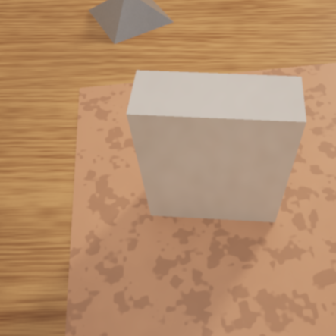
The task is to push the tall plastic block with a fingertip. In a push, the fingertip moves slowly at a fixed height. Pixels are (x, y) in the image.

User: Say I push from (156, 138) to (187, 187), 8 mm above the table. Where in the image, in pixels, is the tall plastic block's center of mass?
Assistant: (215, 156)

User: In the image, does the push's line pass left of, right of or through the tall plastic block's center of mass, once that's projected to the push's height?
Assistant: Left of it

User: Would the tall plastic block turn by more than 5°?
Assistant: Yes
